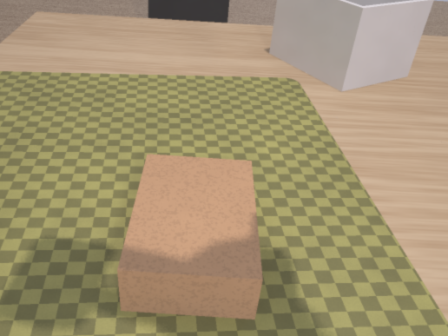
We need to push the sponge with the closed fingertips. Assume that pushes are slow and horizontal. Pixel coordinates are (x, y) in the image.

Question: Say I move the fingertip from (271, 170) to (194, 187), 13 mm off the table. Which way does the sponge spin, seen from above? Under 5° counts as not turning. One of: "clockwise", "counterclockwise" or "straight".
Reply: counterclockwise
